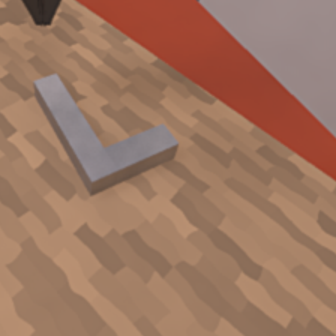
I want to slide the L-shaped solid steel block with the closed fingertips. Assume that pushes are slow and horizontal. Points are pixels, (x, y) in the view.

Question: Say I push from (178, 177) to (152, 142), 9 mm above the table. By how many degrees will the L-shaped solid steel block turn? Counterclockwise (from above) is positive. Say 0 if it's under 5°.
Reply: 16

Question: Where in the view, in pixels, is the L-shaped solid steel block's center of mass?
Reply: (94, 137)

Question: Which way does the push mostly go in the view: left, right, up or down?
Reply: up
